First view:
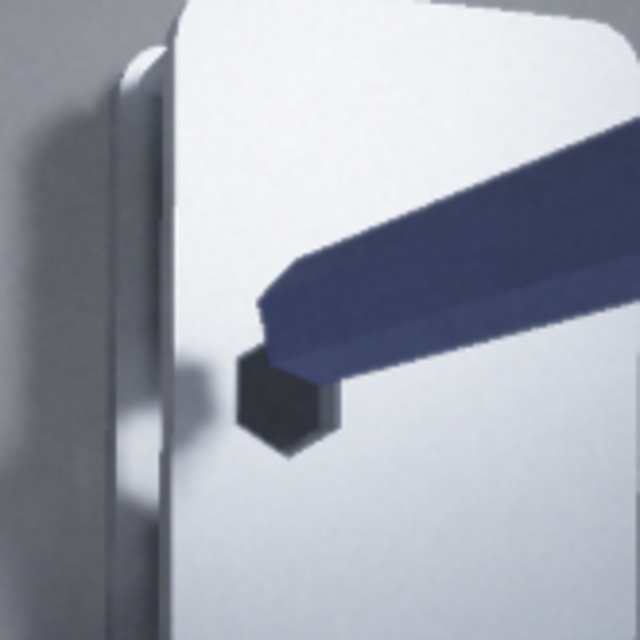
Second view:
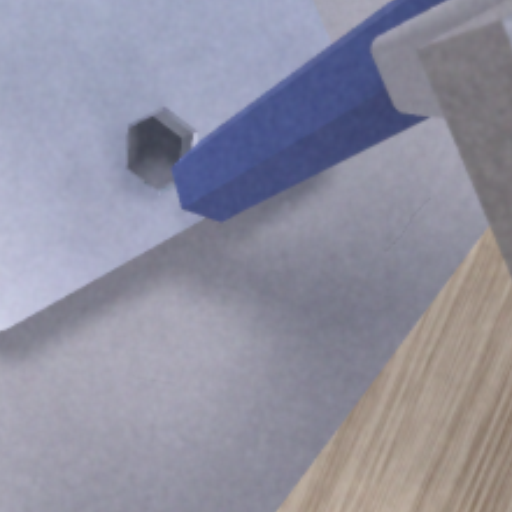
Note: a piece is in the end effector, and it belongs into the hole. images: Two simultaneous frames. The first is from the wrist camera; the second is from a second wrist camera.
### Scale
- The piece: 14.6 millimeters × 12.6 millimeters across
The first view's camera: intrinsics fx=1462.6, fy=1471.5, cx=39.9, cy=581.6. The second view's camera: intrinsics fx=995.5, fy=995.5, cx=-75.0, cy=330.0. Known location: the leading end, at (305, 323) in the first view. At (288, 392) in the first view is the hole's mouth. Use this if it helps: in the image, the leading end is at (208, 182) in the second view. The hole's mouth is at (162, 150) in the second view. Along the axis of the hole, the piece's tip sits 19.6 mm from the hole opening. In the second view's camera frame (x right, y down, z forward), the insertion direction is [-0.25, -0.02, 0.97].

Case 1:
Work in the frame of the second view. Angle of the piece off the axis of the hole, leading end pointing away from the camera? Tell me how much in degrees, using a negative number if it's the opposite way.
5
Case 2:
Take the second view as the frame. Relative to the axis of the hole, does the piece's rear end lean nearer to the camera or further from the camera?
Nearer
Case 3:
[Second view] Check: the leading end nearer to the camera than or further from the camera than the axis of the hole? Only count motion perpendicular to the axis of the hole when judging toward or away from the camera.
Nearer
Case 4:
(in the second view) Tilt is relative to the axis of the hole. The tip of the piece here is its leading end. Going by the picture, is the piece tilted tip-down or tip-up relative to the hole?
tip-down
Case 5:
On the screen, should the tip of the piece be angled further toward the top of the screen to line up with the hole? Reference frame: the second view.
Yes
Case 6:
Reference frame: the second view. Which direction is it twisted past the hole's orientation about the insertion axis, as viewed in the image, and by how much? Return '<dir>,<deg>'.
counterclockwise,14
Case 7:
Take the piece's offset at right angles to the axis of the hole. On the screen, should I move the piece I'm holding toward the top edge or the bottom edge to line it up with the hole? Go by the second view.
top
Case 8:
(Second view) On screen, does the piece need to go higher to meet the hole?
Yes
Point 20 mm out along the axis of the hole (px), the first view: (361, 373)
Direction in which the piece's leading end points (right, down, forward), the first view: [-0.41, 0.03, 0.91]
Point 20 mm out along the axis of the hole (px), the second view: (218, 131)
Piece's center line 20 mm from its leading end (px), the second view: (263, 149)
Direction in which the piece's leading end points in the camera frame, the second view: [-0.13, 0.10, 0.99]
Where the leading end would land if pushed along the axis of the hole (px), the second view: (154, 195)
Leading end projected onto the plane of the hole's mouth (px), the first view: (238, 347)
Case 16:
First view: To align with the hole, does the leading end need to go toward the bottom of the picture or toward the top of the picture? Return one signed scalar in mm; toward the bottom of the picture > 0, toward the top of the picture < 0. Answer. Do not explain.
7.3
